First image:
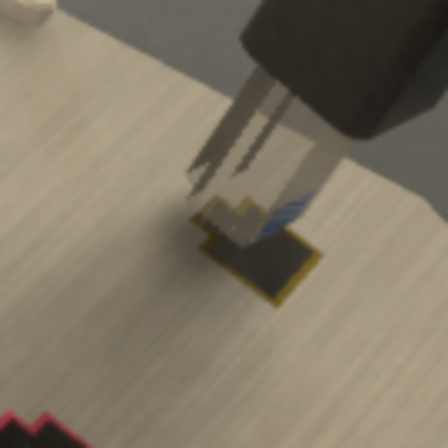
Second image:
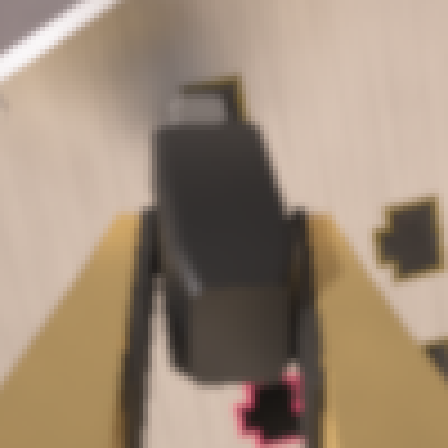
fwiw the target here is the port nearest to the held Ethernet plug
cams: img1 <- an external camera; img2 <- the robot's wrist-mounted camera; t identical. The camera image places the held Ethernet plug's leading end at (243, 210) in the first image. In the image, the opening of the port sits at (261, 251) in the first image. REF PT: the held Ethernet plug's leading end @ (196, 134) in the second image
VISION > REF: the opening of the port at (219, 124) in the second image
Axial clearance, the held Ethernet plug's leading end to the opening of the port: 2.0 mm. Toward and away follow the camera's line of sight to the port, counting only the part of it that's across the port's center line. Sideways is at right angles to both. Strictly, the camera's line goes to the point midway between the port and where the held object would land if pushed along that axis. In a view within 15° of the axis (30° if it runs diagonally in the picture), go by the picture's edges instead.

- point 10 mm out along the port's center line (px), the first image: (325, 165)
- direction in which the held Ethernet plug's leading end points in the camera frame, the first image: [-0.43, 0.65, 0.63]
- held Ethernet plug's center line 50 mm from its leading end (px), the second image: (238, 328)
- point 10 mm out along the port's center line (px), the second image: (229, 153)
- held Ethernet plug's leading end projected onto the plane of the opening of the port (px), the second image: (195, 129)
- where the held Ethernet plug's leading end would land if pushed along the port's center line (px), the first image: (230, 227)

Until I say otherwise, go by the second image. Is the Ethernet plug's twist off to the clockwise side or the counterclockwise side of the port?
clockwise

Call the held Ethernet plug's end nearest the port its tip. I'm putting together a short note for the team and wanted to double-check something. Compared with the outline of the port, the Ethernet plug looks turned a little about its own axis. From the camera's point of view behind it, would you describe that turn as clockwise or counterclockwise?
Clockwise

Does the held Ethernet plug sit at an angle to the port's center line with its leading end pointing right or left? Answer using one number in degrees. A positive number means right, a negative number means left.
2

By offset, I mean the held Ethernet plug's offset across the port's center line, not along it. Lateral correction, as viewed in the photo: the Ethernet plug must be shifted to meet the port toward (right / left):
Right
